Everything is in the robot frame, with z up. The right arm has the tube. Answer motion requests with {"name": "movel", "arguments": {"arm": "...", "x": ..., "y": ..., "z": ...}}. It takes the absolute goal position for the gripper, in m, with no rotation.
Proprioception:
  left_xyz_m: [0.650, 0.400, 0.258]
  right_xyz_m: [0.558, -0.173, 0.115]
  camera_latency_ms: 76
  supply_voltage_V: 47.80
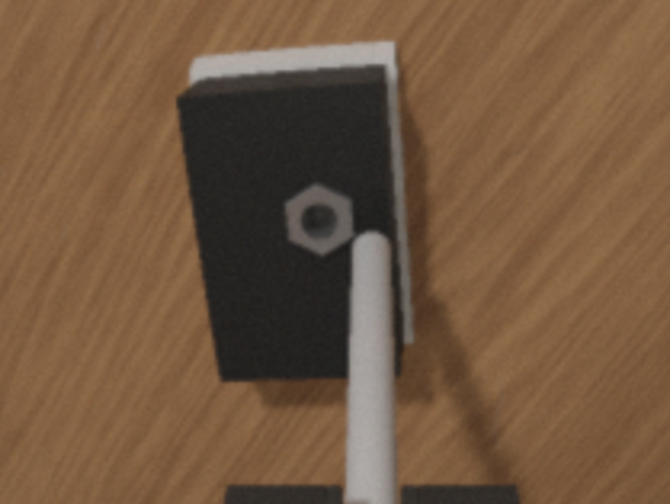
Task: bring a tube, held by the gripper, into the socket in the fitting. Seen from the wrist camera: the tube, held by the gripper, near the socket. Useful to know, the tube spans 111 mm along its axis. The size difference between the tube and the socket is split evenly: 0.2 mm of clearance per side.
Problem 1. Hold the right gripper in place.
{"name": "movel", "arguments": {"arm": "right", "x": 0.558, "y": -0.173, "z": 0.115}}
